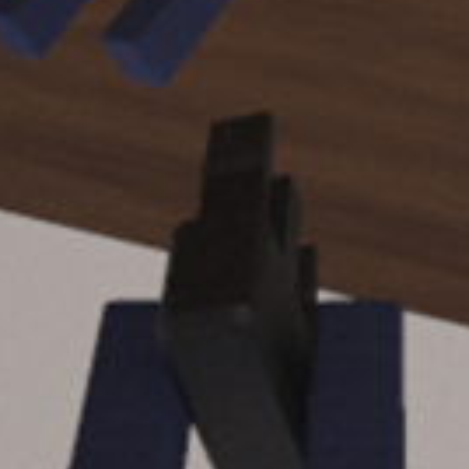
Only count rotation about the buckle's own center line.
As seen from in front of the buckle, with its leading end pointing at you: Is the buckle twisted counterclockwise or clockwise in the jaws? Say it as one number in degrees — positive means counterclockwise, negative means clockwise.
-14
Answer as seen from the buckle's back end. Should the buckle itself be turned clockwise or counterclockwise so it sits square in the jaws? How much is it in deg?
Clockwise, 14 deg
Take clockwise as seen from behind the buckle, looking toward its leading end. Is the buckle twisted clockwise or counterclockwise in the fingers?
Counterclockwise
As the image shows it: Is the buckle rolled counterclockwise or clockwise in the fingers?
Counterclockwise
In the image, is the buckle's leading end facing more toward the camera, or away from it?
Away
